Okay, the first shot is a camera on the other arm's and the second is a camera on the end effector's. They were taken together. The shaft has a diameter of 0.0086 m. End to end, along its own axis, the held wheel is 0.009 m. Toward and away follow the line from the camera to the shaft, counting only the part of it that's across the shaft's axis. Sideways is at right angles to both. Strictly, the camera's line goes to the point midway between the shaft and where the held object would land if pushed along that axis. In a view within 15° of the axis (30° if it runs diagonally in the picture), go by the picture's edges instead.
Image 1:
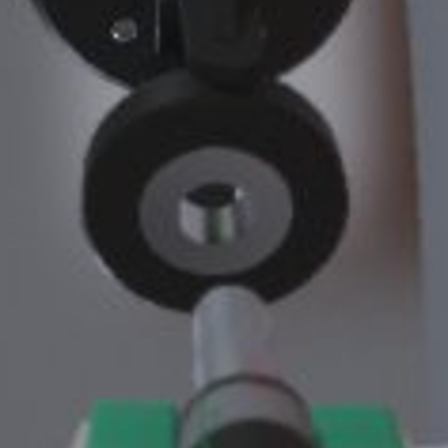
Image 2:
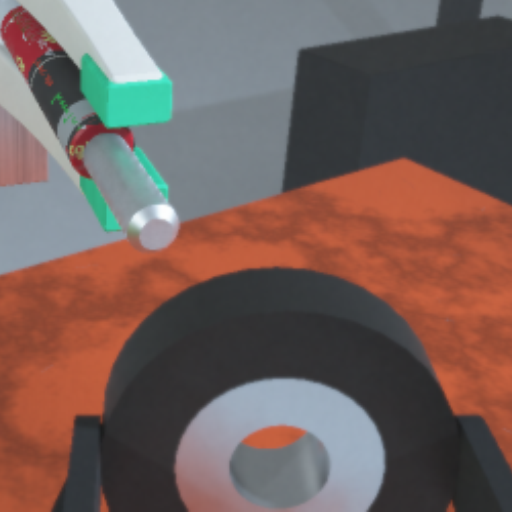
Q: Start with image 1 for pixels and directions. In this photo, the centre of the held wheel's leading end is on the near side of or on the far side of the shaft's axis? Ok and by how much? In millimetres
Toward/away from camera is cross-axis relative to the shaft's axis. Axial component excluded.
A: 0.0 mm
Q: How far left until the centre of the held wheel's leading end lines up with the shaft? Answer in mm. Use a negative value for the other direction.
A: 0.0
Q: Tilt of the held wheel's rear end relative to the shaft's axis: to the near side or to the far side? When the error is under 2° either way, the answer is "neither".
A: near side
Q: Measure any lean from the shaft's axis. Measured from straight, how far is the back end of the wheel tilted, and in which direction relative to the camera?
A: 17.9°, toward the camera
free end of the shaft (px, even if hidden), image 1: (229, 316)
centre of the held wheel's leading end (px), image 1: (215, 214)
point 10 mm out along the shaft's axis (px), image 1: (225, 287)
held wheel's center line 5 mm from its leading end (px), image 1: (214, 195)
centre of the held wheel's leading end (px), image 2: (269, 410)
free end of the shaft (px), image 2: (156, 233)
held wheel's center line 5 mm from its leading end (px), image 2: (274, 439)
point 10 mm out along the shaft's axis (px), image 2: (178, 267)
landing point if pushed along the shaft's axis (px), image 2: (156, 234)
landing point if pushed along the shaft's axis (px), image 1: (230, 316)
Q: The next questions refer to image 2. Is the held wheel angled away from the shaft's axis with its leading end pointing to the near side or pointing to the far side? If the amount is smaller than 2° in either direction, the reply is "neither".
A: far side
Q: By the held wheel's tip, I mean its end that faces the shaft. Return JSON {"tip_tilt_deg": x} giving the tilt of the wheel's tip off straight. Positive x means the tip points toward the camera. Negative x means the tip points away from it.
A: {"tip_tilt_deg": -10.4}
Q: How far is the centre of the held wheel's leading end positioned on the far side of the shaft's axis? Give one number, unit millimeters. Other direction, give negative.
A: 0.0
